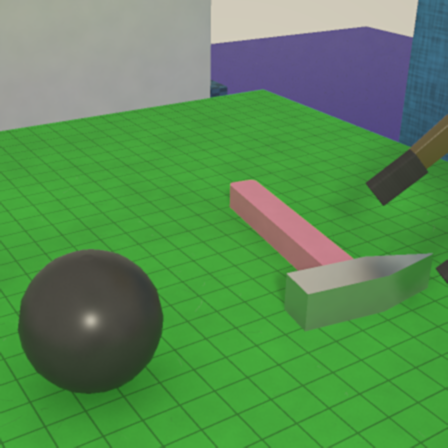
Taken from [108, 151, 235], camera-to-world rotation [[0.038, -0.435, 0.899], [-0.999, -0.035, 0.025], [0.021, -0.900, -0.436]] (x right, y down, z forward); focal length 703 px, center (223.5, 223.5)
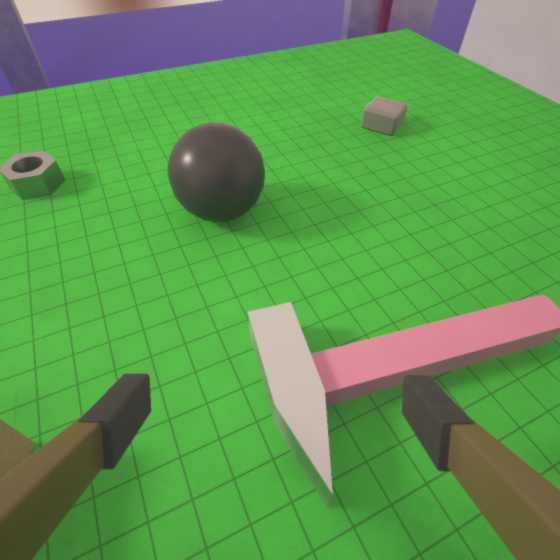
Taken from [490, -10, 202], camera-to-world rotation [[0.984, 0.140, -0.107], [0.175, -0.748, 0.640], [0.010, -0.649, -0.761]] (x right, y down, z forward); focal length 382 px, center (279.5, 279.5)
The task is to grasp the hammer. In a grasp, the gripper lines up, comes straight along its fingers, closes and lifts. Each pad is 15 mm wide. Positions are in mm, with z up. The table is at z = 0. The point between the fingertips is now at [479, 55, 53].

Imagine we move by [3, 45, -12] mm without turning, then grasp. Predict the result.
The fingers miss it, and close on air.
